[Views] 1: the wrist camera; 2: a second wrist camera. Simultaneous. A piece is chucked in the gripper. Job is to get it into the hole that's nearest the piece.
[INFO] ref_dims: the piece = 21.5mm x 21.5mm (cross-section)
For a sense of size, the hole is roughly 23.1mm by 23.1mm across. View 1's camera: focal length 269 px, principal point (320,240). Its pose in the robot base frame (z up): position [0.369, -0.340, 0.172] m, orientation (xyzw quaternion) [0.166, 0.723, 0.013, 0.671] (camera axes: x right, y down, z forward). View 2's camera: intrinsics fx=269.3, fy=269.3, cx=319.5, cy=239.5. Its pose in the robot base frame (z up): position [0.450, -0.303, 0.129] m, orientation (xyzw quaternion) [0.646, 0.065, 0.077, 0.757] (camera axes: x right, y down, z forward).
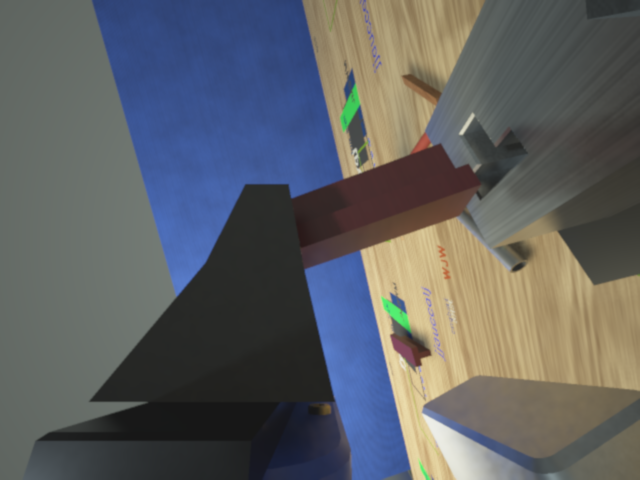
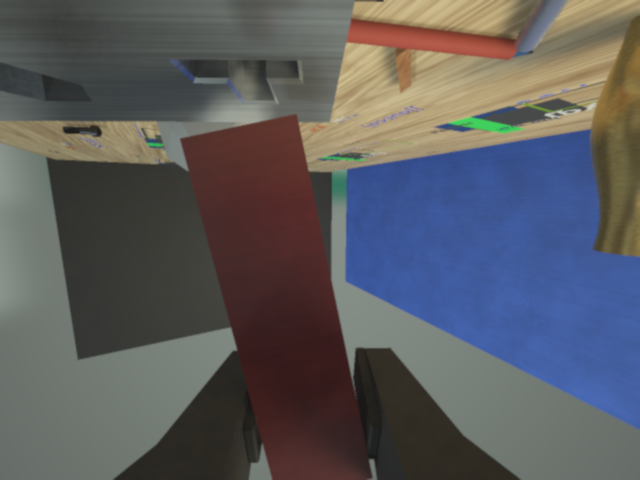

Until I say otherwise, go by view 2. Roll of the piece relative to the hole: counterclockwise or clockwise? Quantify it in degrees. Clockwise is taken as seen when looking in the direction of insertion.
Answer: clockwise, 1 degree
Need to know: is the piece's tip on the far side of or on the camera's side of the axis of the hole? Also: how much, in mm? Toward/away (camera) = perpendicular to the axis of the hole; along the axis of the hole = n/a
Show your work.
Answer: View 2: tip at (251,139), hole at (250,86)
View 1: tip at (453,174), hole at (482,150)
Let g be the gap along the axis, d the offset away from view 2's camera, and s the offset to the right in view 2
s ≈ -0.2 mm
In view 2 it looks 10.2 mm out along the axis: 0.94 g + 0.34 d = 10.2
In view 1 it looks 5.3 mm across the axis (down is positive): -0.94 d + 0.35 s = 5.3
Solving: g = 12.9 mm, d = -5.7 mm
Answer: camera's side, 5.7 mm
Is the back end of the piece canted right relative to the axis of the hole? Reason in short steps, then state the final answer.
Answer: Tip at (251,139)
50 mm back along its center line: (300,348)
If it were straight, that would be at (259,350)
The difference has a component of 40.0 px right
At about 4.12 px/mm, that's 40.0 / 4.12 = 9.7 mm
Its back end leans asin(9.7 / 50) = 11° that way, so its tip points left
Answer: yes
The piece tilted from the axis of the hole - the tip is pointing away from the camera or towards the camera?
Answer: away
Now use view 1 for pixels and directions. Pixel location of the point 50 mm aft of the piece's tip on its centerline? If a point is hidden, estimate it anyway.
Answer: (309,226)
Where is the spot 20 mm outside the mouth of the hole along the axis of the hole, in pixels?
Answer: (427,163)
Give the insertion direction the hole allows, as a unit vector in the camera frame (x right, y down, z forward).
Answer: [0.97, -0.24, 0.10]
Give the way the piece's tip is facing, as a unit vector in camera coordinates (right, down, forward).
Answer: [0.94, -0.33, -0.08]
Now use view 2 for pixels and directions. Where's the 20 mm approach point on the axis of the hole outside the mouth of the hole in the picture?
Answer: (253,175)
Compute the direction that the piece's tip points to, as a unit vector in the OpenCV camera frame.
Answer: [-0.20, -0.97, -0.14]
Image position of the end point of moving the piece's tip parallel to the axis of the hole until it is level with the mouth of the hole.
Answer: (249,75)
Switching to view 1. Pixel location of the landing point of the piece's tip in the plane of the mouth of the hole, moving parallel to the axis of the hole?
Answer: (489,166)
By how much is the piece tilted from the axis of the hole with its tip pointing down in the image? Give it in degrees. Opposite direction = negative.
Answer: -7
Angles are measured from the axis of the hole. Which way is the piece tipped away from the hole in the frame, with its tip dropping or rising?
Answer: rising
